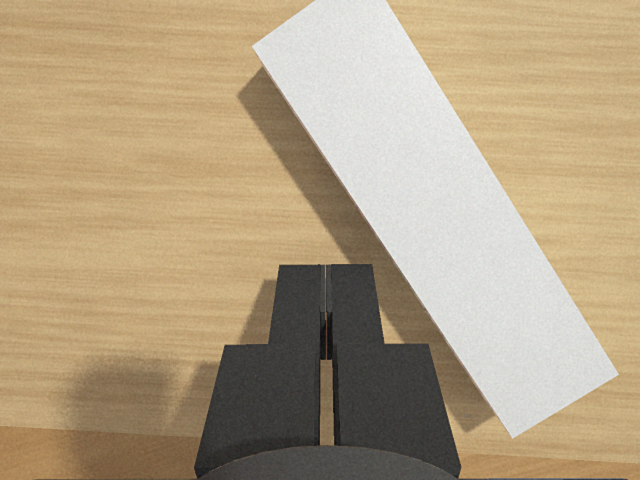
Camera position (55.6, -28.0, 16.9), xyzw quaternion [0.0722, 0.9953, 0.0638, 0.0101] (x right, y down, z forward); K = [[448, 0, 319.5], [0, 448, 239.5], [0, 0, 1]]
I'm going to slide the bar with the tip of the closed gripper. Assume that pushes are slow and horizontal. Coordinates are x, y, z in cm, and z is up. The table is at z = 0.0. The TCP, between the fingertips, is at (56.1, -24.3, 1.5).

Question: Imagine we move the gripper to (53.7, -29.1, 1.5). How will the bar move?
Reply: It slides, and turns clockwise by about 25° (seen from above).

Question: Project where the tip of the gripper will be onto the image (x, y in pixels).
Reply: (376, 141)

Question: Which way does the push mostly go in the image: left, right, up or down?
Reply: up

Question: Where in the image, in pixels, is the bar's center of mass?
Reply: (434, 214)
